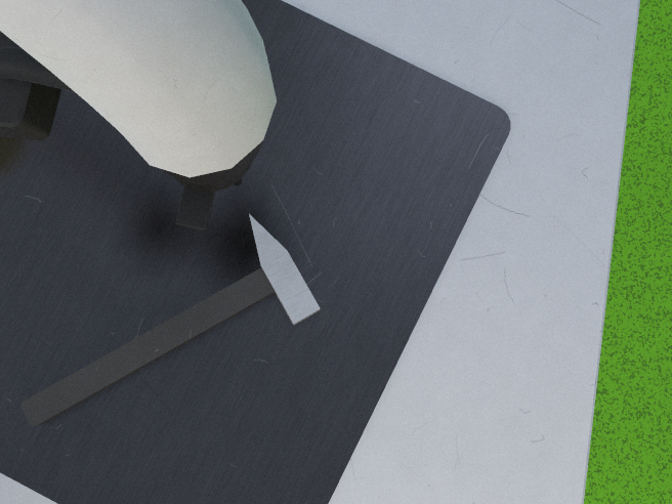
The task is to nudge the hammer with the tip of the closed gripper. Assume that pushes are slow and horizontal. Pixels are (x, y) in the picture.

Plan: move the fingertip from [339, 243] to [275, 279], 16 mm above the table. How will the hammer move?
It slides along with almost no turn.
